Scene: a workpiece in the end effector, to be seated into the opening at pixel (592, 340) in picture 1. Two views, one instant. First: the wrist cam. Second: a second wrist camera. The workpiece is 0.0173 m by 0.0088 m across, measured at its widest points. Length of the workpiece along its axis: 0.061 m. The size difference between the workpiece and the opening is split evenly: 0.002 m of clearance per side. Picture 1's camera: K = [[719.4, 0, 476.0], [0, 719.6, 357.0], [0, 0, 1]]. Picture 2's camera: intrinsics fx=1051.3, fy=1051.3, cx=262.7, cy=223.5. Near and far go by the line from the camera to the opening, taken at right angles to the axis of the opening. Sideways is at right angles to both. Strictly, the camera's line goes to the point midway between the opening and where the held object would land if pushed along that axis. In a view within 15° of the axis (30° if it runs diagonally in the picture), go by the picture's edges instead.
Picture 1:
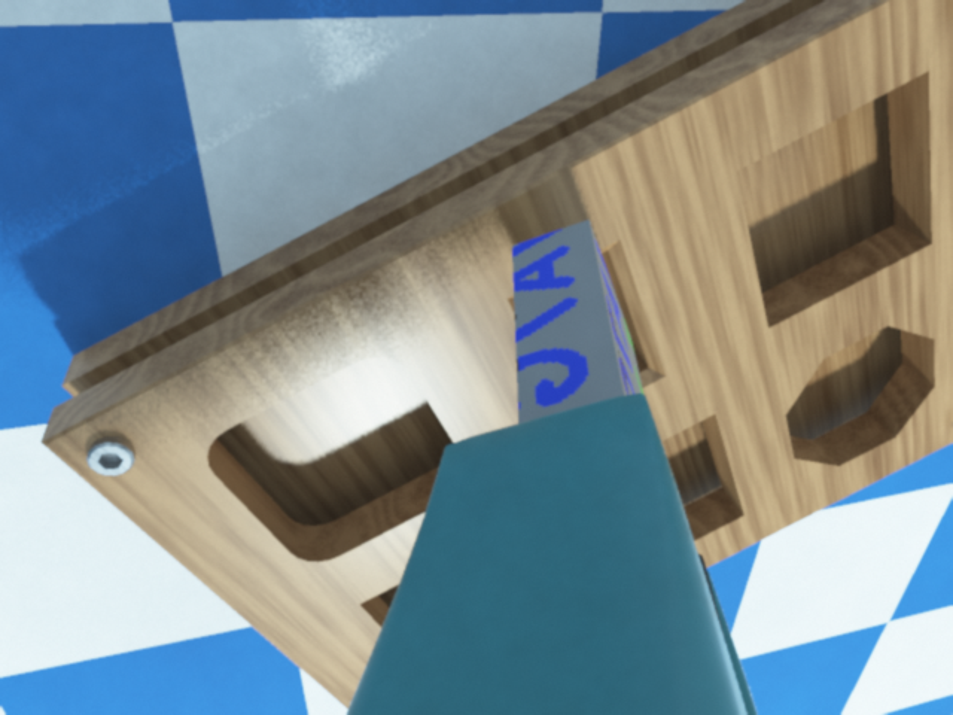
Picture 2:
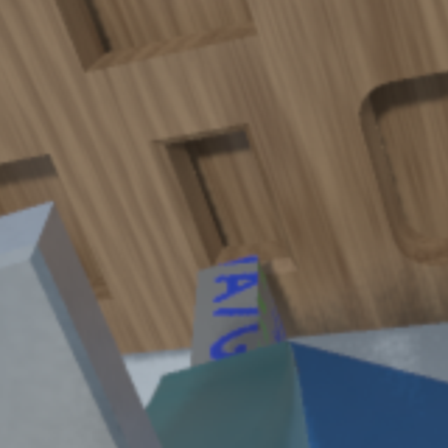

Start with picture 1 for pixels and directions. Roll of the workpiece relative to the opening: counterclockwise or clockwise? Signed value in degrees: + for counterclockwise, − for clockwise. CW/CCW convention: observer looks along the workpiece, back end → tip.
0.0
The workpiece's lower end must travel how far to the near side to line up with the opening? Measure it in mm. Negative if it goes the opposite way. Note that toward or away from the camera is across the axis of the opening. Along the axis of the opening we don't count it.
-13.6
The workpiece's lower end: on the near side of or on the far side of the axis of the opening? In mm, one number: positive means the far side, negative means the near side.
-13.6
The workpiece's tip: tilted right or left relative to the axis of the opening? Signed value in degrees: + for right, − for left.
+17.3
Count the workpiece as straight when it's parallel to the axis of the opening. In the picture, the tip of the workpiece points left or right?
right
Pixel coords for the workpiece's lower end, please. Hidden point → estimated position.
[573, 289]
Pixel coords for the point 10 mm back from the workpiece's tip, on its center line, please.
[581, 343]
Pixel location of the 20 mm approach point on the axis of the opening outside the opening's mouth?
[660, 430]
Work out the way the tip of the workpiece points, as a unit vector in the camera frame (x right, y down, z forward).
[0.02, -0.65, 0.76]
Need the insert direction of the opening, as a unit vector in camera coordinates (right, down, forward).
[-0.26, -0.53, 0.81]
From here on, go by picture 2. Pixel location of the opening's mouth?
[224, 207]
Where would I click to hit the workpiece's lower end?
[246, 310]
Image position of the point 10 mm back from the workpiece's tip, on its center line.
[246, 346]
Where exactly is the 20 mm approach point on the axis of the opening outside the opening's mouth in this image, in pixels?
[179, 282]
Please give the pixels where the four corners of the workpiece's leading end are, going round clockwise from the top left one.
[206, 271], [252, 258], [284, 347], [239, 359]
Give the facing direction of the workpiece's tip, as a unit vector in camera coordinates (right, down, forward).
[-0.02, -0.43, 0.90]
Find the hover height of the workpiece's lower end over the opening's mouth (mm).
7.0
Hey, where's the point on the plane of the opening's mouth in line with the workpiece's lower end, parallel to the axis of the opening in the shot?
[259, 283]
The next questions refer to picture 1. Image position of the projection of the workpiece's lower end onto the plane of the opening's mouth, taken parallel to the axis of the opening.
[553, 263]
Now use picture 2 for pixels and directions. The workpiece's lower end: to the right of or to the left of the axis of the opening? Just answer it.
right
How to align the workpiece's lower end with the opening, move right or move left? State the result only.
left
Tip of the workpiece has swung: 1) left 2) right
1
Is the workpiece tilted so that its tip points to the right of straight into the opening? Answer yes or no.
no
